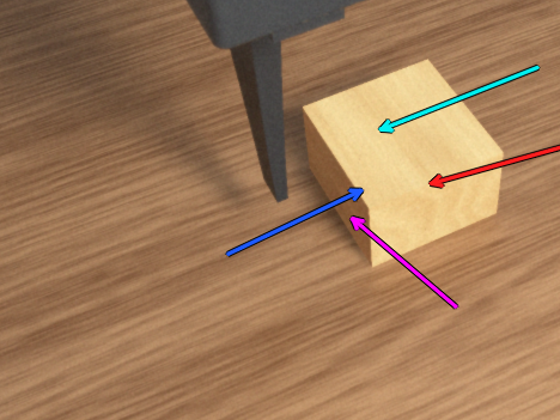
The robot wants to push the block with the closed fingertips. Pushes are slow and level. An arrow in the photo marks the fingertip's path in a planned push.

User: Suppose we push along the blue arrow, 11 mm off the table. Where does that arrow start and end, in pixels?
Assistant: From (228, 253) to (360, 190)

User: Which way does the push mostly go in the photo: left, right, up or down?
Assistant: right

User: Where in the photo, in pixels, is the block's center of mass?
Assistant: (400, 160)

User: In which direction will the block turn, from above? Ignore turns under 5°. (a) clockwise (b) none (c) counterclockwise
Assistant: b
